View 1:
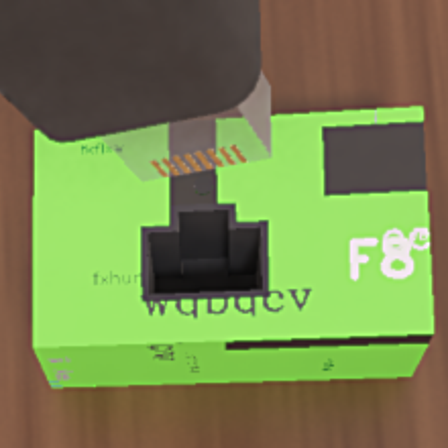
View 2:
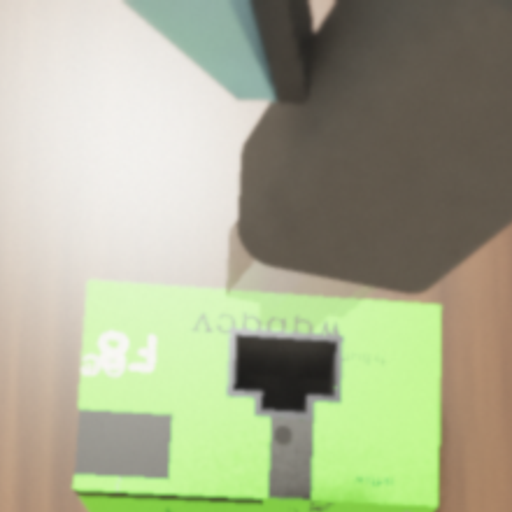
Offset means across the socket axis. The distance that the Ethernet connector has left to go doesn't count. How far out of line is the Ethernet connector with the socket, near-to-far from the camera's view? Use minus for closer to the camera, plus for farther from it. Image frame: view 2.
-0.8 mm

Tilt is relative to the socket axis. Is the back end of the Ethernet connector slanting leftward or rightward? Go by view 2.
It slants rightward.

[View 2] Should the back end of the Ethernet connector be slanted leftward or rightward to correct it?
It should be slanted leftward.
